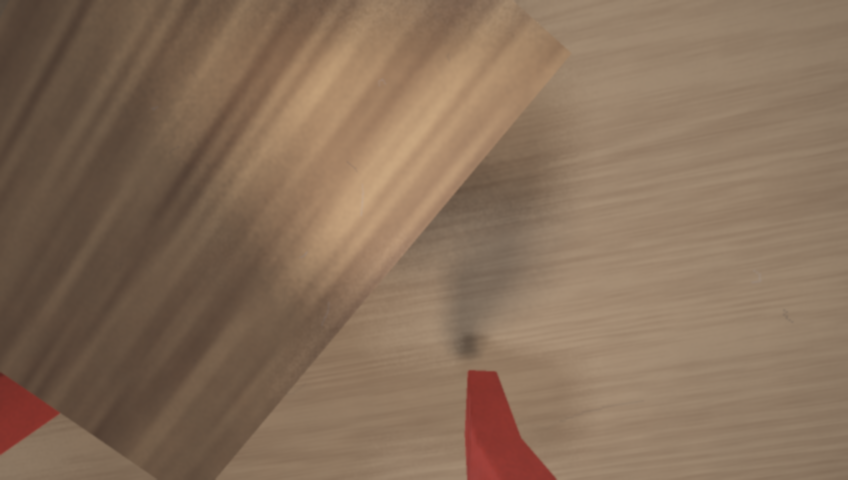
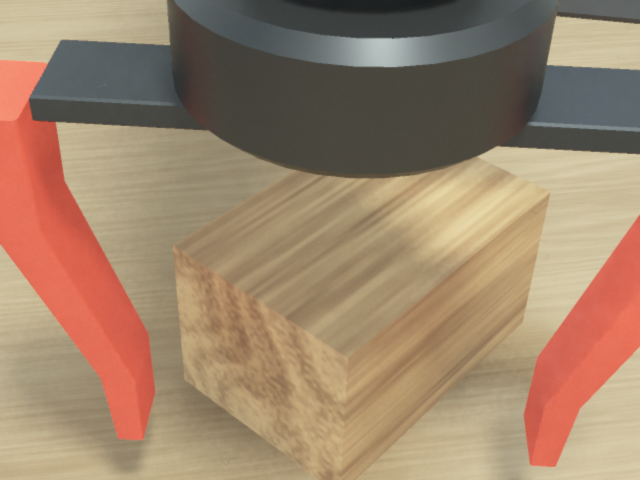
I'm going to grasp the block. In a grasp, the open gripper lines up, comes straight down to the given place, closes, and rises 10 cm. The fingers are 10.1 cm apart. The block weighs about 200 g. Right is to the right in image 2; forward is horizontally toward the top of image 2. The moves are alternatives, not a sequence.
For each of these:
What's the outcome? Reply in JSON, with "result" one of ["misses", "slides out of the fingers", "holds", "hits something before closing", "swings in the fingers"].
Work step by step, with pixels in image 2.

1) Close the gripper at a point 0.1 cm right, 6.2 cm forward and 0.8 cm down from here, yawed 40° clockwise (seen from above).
Open fingertips: [230, 224] and [464, 374]
Their height above the table: 1.7 cm
Way in: clear.
The fingers overlap it by 3.8 cm from their tips.
Width at the pads: 6.3 cm
Once gripped, the pads press on it head-on.
Weight: about 200 g
Center of mass: [364, 287], 0.1 cm horizontally from the middle of where it's gripped
The pads can hold that.
Answer: {"result": "holds"}

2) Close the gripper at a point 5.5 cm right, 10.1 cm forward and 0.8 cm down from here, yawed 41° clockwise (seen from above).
Open fingertips: [380, 162] and [613, 290]
Their height above the table: 1.7 cm
Way in: clear.
Between the pads: nothing. They close 0.8 cm to the side of it.
Answer: {"result": "misses"}

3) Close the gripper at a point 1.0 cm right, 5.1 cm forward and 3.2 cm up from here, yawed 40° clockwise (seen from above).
Open fingertips: [250, 146] and [519, 300]
Their height above the table: 5.7 cm
Way in: clear.
Between the pads: nothing. They close 0.2 cm short of it.
Answer: {"result": "misses"}

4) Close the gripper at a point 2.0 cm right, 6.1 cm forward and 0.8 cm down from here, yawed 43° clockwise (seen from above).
Open fingertips: [289, 223] and [521, 383]
Their height above the table: 1.7 cm
Way in: clear.
The fingers overlap it by 3.7 cm from their tips.
Width at the pads: 6.4 cm
Once gripped, the pads press on it head-on.
Weight: about 200 g
Center of mass: [364, 287], 1.3 cm horizontally from the middle of where it's gripped
The pads can hold that.
Answer: {"result": "holds"}

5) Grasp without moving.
Open fingertips: [149, 414] and [526, 438]
Their height above the table: 2.5 cm
Way in: clear.
The fingers overlap it by 3.0 cm from their tips.
They meet a corner or a slope.
That's too steep for friction to hold.
Answer: {"result": "slides out of the fingers"}

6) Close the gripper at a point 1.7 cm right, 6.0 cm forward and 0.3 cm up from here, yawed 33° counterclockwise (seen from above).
Open fingertips: [243, 324] and [518, 226]
Their height above the table: 2.8 cm
Way in: a finger hits the block at [225, 239].
Answer: {"result": "hits something before closing"}
